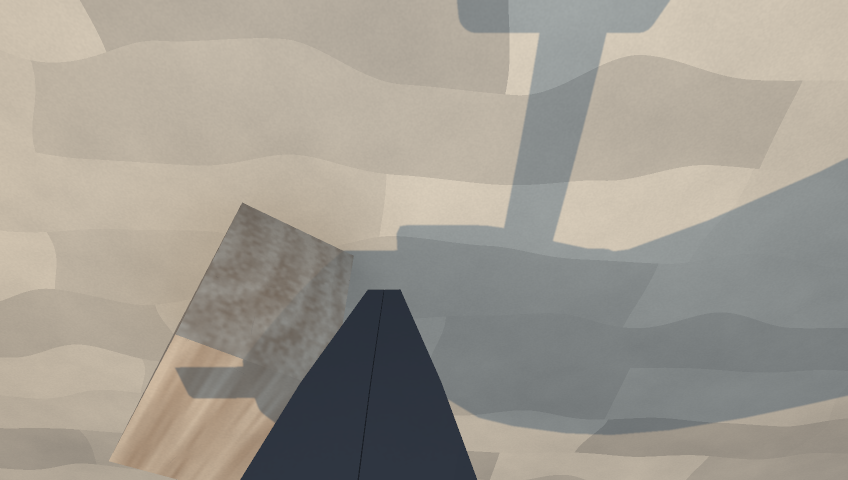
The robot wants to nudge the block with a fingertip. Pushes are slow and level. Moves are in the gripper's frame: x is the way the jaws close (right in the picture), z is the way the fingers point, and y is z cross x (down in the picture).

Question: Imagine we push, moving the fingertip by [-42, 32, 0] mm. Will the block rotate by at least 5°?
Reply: No.

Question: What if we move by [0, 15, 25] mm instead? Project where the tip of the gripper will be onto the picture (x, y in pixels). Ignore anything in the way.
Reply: [390, 273]
